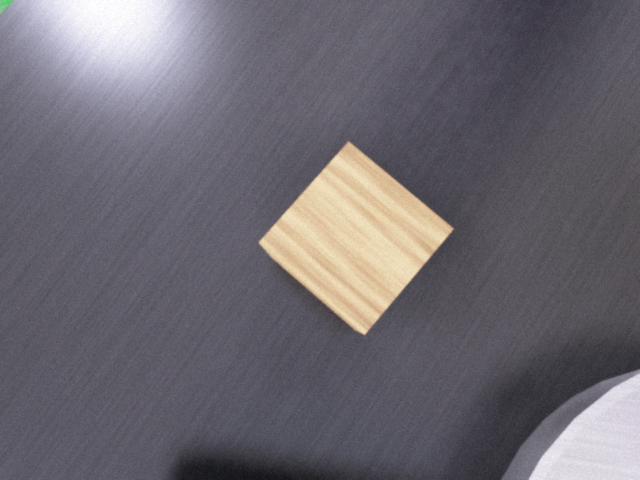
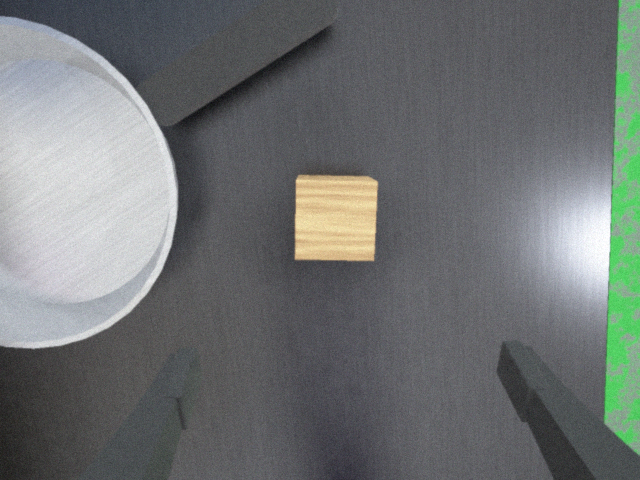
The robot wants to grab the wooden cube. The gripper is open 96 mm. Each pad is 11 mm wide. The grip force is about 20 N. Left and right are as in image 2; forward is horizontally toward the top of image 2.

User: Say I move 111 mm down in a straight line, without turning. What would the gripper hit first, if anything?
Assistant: Nothing
